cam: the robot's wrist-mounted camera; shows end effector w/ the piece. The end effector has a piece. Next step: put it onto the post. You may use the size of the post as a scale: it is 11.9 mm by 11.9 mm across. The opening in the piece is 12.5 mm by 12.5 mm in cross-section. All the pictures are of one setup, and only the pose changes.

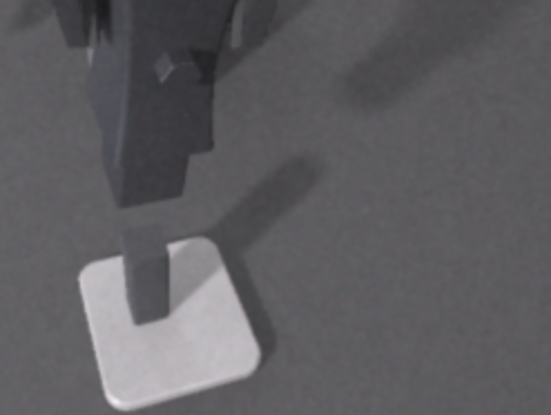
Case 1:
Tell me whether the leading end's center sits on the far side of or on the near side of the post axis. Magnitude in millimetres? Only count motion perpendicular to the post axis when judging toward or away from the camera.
9 mm to the far side
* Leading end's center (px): [141, 177]
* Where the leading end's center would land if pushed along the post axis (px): [143, 217]
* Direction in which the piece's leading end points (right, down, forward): [-0.07, 0.68, 0.73]
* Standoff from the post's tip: 18 mm

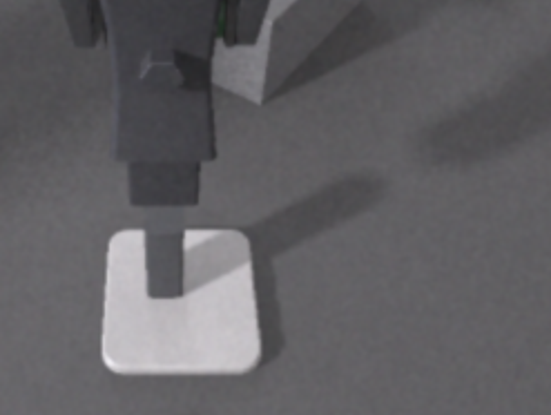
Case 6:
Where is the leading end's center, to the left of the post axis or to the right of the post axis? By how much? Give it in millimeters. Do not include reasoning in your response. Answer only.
0 mm
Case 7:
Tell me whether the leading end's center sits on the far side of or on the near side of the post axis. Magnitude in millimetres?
0 mm
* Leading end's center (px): [163, 180]
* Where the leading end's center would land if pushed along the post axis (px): [164, 217]
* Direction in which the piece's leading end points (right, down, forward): [0.02, 0.69, 0.72]
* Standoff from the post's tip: 17 mm

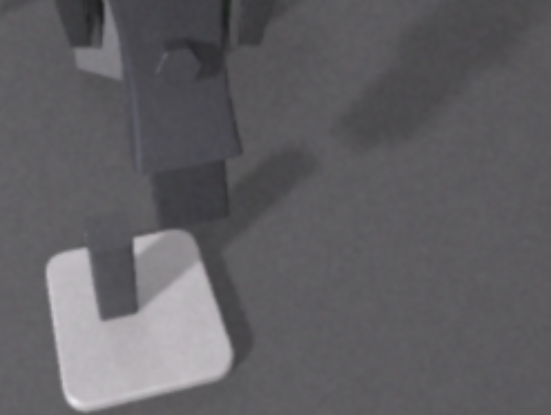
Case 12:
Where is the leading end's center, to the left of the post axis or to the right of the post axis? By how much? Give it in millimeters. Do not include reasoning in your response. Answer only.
22 mm right
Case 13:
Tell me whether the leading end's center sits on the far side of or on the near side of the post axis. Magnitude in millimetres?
5 mm to the far side
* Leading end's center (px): [188, 201]
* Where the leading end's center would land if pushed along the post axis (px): [188, 211]
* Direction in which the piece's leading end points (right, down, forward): [0.13, 0.79, 0.61]
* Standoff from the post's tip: 5 mm

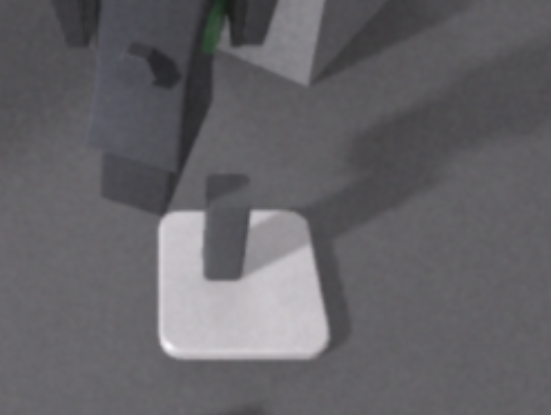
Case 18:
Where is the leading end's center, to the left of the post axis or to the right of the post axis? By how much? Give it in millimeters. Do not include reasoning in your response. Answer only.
24 mm left
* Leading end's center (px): [142, 183]
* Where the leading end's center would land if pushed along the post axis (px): [142, 190]
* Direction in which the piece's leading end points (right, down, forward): [-0.09, 0.70, 0.70]
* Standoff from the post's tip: 3 mm

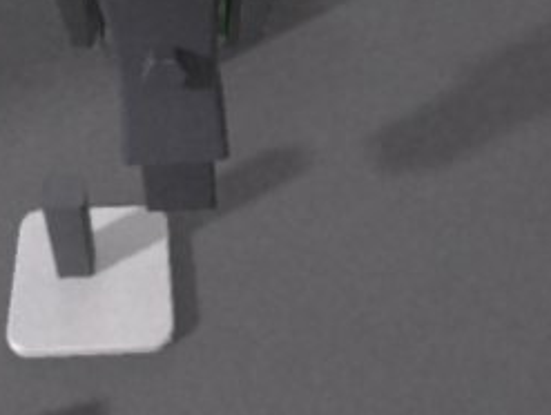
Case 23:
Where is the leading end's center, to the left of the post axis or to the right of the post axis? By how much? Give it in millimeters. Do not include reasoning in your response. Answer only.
32 mm right
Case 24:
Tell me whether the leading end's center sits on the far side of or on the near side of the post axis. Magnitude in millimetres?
5 mm to the near side
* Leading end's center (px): [180, 185]
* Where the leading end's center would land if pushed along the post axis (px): [180, 193]
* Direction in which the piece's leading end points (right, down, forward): [0.10, 0.72, 0.69]
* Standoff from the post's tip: 3 mm

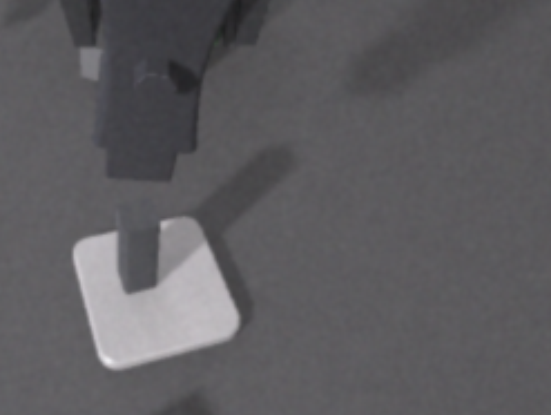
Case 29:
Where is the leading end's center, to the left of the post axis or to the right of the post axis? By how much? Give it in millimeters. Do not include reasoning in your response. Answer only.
0 mm
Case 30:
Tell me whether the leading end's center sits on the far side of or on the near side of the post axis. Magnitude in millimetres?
0 mm
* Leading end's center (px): [139, 152]
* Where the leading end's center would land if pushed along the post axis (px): [137, 214]
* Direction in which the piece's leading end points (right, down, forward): [-0.09, 0.55, 0.83]
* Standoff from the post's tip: 28 mm

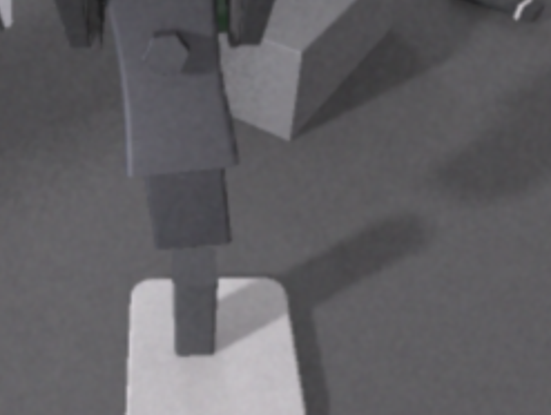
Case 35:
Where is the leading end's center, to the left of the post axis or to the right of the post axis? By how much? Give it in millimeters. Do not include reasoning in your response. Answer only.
1 mm left
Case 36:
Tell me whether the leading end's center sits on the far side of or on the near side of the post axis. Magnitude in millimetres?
3 mm to the far side
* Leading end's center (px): [192, 226]
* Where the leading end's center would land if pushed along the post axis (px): [192, 258]
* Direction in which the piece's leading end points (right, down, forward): [0.14, 0.89, 0.44]
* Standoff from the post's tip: 13 mm
